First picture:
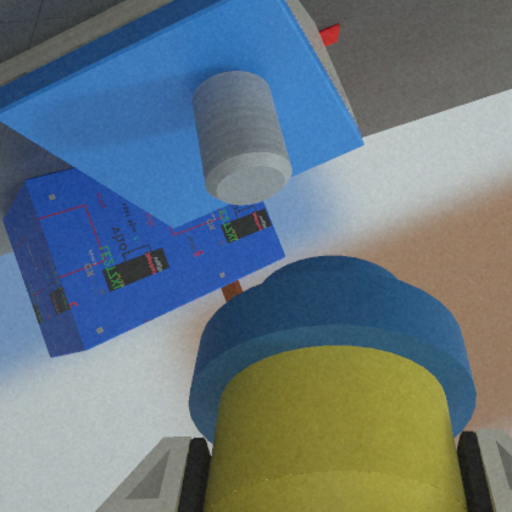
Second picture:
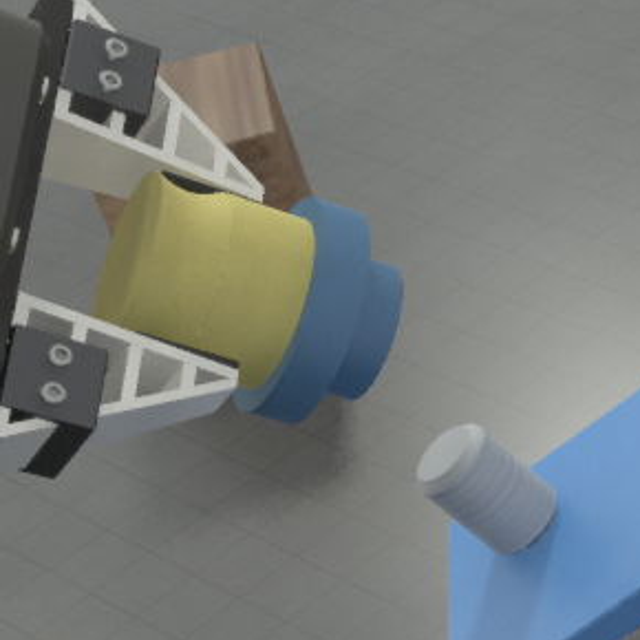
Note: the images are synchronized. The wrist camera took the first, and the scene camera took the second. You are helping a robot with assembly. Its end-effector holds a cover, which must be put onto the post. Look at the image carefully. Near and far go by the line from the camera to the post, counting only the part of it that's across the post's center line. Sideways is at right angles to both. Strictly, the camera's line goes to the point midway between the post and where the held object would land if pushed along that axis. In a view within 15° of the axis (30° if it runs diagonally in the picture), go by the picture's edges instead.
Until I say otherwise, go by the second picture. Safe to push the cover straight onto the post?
Not yet. Tilt the cover's rear end 22.7° up in the image and 3.9° closer to the camera, pivoting on its leading end. Move the cover 10 mm down in the image and 4 mm closer to the camera. Then slide it straight on.
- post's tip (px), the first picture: [251, 186]
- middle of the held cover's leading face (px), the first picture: [330, 307]
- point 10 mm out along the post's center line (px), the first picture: [260, 228]
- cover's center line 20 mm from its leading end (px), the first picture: [332, 412]
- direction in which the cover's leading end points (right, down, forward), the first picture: [-0.02, -0.59, 0.81]
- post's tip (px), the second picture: [443, 453]
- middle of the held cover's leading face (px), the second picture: [372, 333]
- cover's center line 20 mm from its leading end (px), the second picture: [276, 303]
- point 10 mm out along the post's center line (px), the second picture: [408, 425]
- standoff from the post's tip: 28 mm
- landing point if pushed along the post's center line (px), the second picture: [467, 414]
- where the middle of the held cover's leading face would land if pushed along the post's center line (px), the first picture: [297, 185]
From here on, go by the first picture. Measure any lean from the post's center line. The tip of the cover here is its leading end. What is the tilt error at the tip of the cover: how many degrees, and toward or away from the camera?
19.3° away from the camera
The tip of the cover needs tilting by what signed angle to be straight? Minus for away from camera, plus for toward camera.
+19.3°
